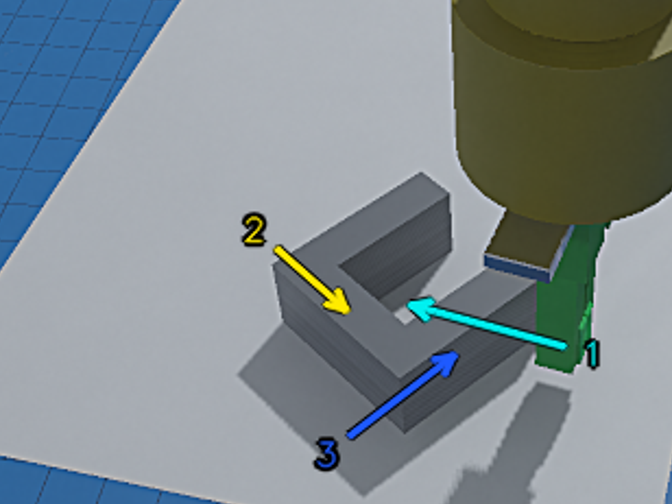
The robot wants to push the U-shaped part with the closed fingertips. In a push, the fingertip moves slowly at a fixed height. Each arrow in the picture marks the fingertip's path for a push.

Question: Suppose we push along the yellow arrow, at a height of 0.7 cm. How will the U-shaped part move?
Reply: It slides, and turns counterclockwise by about 15° (seen from above).
